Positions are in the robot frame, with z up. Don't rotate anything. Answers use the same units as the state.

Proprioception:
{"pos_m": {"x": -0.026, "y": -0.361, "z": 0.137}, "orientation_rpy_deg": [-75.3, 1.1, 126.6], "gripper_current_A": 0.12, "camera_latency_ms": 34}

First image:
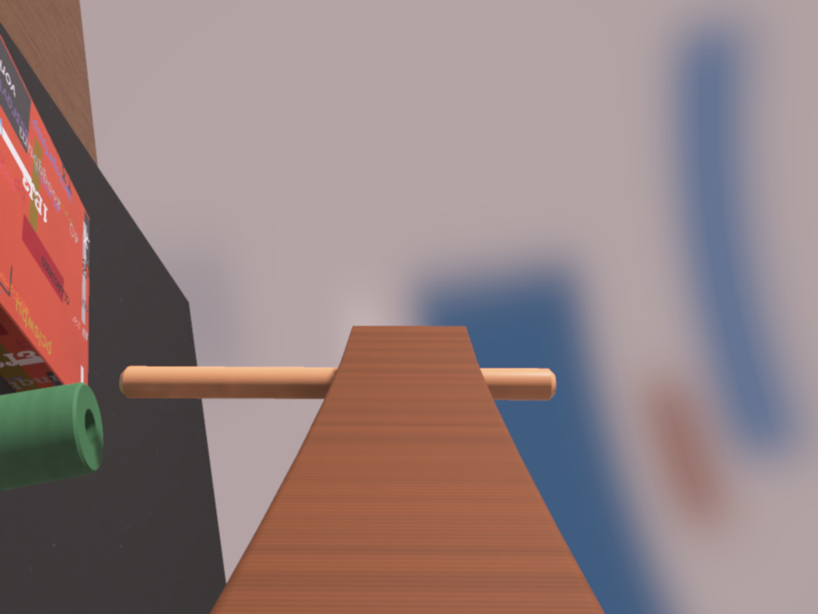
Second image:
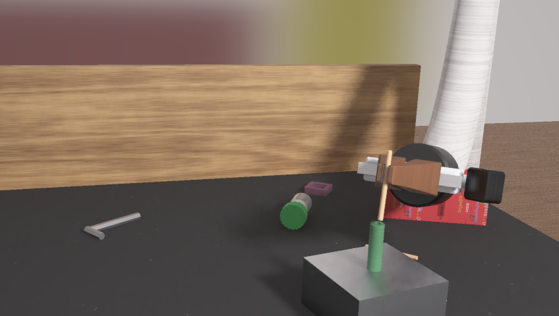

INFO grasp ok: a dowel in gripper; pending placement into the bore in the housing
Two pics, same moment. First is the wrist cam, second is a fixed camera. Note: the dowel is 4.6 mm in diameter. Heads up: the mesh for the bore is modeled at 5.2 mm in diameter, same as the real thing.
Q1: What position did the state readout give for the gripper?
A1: {"x": -0.026, "y": -0.361, "z": 0.137}
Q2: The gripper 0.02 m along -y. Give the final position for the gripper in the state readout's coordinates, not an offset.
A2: {"x": -0.026, "y": -0.381, "z": 0.137}
